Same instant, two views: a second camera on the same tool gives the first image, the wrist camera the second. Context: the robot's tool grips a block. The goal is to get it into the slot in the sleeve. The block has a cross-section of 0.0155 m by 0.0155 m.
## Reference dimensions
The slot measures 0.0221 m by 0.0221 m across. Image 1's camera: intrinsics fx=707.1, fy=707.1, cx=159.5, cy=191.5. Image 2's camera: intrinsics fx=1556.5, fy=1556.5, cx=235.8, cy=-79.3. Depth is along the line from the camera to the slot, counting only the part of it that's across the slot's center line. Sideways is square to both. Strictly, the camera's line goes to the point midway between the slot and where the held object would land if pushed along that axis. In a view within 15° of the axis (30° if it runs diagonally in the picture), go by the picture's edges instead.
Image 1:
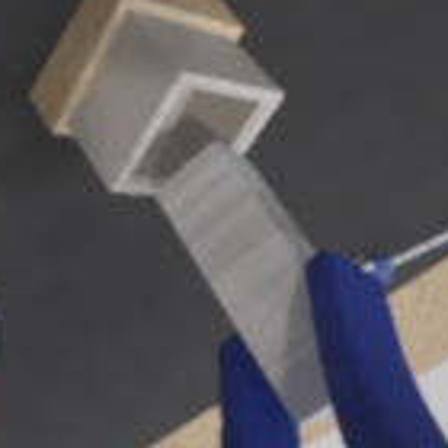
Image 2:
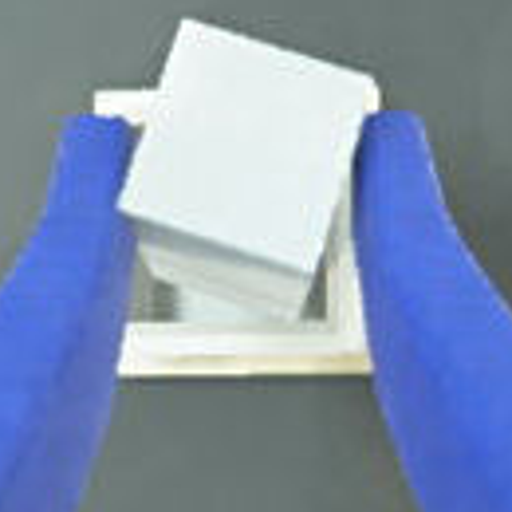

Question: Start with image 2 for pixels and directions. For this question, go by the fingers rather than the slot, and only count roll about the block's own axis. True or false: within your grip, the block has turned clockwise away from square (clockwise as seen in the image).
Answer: True

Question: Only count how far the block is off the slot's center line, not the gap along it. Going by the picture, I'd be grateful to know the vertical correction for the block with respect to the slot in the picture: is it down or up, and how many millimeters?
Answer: Up, 1.5 mm

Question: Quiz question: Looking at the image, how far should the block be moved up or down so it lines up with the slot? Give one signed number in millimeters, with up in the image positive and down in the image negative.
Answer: +1.5 mm

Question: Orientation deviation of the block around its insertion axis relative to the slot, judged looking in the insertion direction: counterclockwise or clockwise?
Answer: clockwise

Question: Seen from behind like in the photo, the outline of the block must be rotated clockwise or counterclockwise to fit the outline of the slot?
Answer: counterclockwise

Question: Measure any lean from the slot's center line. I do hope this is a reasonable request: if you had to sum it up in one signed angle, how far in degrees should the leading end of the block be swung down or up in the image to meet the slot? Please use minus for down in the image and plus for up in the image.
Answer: +4°

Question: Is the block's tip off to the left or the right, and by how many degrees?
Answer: The left, 6°

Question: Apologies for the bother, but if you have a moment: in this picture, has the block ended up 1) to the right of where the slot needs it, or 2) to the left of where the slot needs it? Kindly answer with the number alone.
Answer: 1
